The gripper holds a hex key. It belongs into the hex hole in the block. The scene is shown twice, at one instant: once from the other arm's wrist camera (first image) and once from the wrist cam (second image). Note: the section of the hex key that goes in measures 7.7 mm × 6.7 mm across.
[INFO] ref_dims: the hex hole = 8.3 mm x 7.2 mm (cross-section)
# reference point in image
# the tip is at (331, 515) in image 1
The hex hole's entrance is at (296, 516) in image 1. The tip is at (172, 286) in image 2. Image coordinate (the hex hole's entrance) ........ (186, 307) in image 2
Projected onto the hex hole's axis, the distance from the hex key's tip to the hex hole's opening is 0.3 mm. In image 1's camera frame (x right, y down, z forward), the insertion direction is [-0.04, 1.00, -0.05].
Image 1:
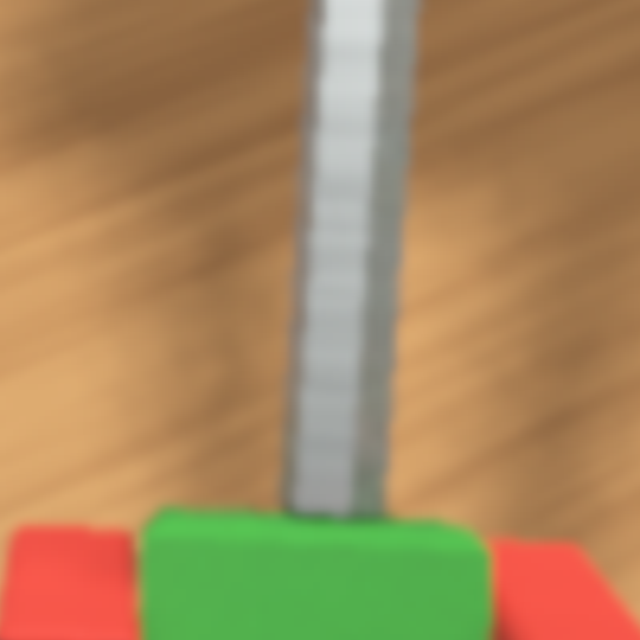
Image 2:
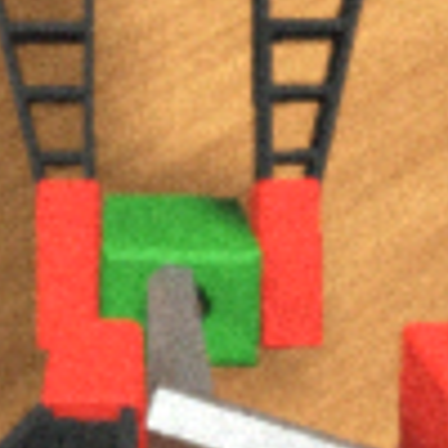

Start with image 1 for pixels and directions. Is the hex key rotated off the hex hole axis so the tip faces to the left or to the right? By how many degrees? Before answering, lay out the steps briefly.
Tip at (331, 515)
30 mm back along its center line: (357, 91)
If it were straight, that would be at (346, 94)
The difference has a component of 11.0 px to the right
At about 14.23 px/mm, that's 11.0 / 14.23 = 0.8 mm
Its rear end leans asin(0.8 / 30) = 2° that way, so its tip points to the left
Answer: Left, 2°
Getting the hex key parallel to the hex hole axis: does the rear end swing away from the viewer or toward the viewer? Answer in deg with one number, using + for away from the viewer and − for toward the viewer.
+3
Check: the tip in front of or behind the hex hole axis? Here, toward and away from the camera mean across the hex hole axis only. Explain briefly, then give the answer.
Image 1: tip at (331, 515), hex hole at (296, 516)
Image 2: tip at (172, 286), hex hole at (186, 307)
Let g be the gap along the axis, d the offset away from image 1's camera, and s the offset to the right in image 1
s ≈ 2.5 mm
In image 1 it looks 0.2 mm out along the axis: 1.0 g + 0.04 d = 0.2
In image 2 it looks -3.3 mm out along the axis: 0.27 g + 0.93 d - 0.27 s = -3.3
Solving: g = 0.3 mm, d = -2.9 mm
Answer: In front
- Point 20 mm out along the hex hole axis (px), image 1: (306, 241)
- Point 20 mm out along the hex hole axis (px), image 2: (193, 346)
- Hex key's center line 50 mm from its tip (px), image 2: (179, 373)
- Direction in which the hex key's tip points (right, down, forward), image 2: [0.04, -0.09, 1.00]
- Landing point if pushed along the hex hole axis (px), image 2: (172, 285)
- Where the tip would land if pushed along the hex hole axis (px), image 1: (331, 520)
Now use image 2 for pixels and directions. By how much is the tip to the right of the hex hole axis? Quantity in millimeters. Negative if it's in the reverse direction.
-1.6
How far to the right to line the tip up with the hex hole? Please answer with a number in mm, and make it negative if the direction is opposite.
+1.6
